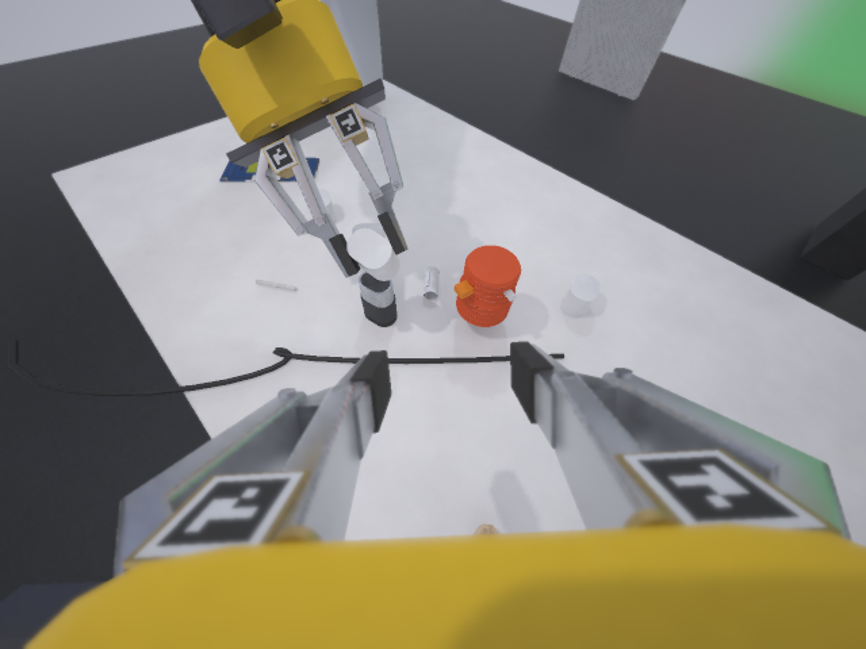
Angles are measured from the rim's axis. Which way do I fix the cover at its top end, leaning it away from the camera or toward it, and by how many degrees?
Away from the camera, 21°

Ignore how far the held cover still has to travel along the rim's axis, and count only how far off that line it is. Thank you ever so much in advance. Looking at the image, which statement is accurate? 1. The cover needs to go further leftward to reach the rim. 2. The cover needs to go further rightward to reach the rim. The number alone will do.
1

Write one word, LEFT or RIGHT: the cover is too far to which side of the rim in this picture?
RIGHT

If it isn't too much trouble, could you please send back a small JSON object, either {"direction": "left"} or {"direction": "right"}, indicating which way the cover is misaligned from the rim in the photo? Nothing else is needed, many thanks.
{"direction": "right"}

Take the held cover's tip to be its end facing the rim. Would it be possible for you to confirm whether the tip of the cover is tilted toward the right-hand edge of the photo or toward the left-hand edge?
It is tilted toward the right-hand edge.

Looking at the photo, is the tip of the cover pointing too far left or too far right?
It's pointing too far right.

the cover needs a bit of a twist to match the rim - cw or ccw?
ccw

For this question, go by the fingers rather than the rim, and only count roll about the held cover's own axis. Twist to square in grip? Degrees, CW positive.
+30°

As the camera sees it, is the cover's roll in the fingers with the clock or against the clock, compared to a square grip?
against the clock

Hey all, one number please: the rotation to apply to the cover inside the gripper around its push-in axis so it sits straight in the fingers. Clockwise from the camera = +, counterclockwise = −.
30°
